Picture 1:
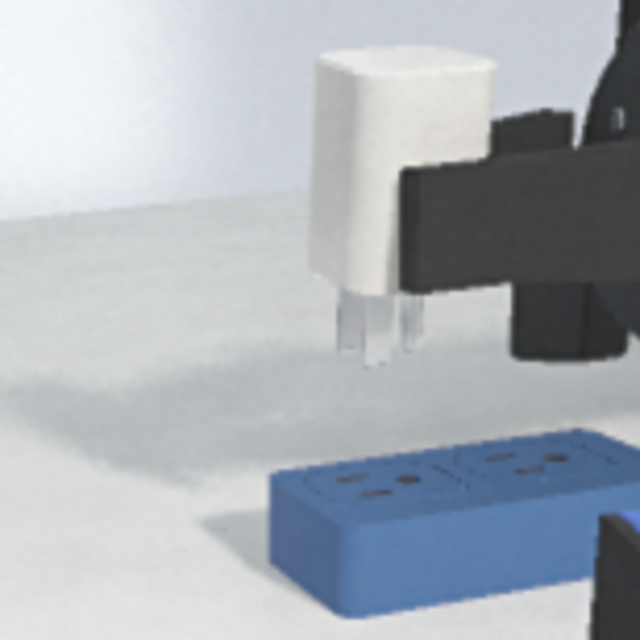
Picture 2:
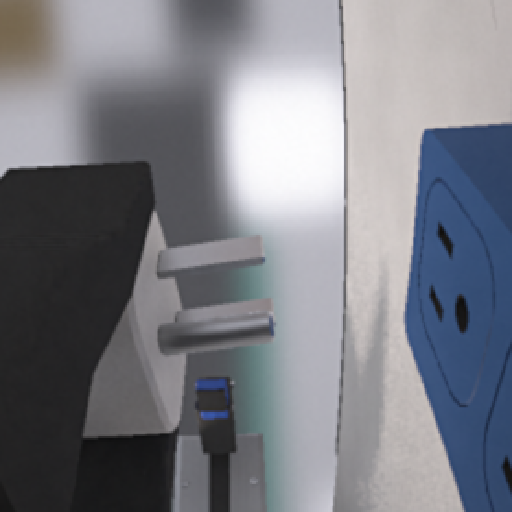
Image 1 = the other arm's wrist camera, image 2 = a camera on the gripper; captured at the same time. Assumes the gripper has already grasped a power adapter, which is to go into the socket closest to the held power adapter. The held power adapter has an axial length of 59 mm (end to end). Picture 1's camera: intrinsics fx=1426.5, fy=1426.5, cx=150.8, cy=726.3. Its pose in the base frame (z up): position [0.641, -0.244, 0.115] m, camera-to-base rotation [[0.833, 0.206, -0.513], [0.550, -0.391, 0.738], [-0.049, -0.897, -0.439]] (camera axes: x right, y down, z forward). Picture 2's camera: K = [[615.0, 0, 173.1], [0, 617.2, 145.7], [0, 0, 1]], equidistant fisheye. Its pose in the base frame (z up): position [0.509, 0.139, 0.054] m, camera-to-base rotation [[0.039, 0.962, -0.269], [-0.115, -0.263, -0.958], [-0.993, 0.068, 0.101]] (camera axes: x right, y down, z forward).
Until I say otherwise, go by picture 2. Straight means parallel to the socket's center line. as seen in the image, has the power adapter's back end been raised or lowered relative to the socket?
it's been lowered.

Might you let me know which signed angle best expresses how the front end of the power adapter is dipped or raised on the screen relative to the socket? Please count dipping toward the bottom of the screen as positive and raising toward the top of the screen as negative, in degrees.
-4.8°

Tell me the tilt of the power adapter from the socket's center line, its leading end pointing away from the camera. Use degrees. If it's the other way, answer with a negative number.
-4.4

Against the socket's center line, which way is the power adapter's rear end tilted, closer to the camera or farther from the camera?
Farther

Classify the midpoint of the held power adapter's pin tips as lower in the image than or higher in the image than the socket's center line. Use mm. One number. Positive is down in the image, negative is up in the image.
-1.0

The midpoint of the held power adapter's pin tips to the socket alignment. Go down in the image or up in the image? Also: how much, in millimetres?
1.0 mm down

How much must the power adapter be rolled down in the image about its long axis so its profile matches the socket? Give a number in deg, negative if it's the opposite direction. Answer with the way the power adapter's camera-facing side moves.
0.0

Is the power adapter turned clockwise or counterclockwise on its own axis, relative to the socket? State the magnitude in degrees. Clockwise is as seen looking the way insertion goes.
0.0 degrees

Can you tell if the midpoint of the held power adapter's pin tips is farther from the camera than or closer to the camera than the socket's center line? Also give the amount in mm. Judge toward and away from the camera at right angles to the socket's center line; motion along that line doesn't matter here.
0.4 mm closer
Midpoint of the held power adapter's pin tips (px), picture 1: (384, 353)
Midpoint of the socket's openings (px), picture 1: (384, 483)
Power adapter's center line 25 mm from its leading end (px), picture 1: (391, 235)
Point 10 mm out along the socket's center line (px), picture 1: (385, 439)
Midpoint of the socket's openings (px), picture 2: (450, 290)
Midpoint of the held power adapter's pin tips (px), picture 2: (271, 301)
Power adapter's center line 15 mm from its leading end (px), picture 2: (175, 314)
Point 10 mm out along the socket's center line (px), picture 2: (390, 297)
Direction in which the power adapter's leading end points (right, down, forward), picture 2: [0.97, -0.17, -0.15]
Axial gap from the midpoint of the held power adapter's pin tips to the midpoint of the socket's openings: 28.7 mm
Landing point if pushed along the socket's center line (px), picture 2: (450, 284)
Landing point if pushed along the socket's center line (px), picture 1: (381, 482)

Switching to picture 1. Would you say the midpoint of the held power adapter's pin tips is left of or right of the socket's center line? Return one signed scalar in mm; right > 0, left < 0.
-0.7
